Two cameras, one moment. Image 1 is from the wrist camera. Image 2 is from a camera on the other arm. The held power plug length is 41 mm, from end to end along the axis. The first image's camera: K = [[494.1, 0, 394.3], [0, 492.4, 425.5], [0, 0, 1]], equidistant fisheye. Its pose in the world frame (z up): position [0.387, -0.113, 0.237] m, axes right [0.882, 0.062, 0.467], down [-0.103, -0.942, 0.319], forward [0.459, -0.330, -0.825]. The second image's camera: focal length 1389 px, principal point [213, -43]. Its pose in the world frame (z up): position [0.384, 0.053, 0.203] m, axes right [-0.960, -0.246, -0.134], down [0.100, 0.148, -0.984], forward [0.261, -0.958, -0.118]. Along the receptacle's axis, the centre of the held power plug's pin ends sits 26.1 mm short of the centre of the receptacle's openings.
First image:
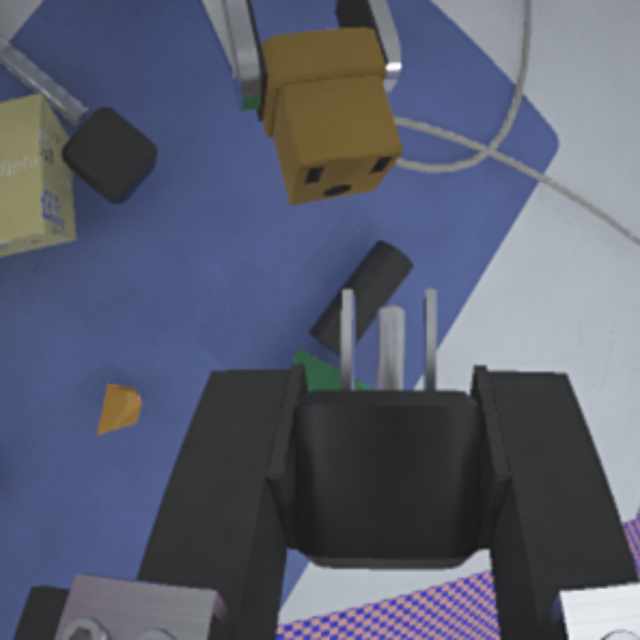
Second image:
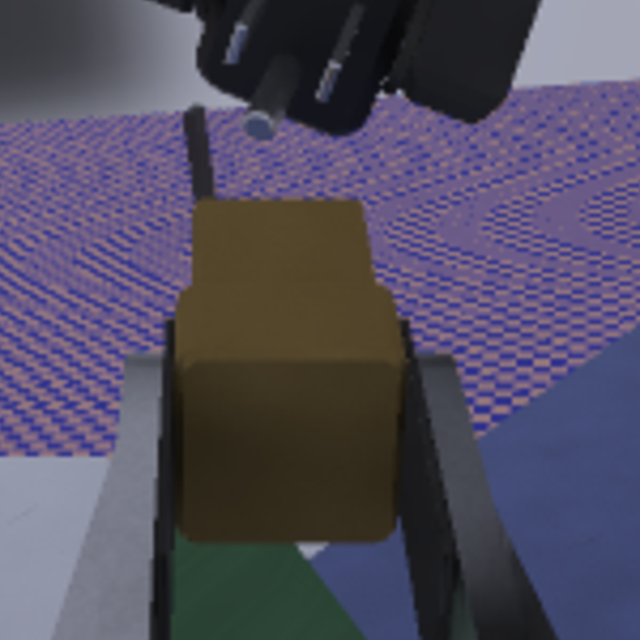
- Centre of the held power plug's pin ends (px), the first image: [389, 300]
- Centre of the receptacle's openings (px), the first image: [342, 179]
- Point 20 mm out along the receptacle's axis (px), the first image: [368, 276]
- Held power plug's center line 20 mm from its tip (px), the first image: [389, 418]
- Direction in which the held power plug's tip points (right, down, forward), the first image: [0.01, -1.00, -0.01]
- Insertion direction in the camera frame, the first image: [-0.25, -0.95, -0.17]
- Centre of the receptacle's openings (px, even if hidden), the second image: [276, 275]
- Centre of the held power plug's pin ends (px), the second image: [270, 94]
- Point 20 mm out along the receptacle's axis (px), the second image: [270, 181]
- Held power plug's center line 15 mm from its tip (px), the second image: [297, 37]
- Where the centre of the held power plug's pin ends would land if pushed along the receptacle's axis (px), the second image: [278, 207]
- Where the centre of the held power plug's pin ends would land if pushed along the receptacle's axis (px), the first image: [352, 160]

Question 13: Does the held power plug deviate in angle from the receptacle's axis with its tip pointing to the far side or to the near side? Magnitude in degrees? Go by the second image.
3.6° to the far side

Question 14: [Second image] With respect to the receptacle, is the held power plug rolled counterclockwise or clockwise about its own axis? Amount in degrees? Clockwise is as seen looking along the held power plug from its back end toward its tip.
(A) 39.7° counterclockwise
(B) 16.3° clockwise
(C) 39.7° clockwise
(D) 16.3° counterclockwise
D

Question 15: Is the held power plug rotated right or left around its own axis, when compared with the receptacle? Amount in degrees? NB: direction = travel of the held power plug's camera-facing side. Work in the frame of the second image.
16.3° right

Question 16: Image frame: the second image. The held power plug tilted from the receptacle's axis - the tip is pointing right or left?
Left

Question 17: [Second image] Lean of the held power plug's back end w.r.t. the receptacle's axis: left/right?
Right

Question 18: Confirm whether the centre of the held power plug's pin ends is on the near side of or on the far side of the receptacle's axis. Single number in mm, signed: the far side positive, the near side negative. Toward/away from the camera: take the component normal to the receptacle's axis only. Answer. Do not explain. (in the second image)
-9.3

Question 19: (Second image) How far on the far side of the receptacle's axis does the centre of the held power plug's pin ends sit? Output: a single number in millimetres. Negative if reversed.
-9.3

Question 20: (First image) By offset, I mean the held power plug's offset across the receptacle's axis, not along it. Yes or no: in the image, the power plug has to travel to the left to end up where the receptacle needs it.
Yes

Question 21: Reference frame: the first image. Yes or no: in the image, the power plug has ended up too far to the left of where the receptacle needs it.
No
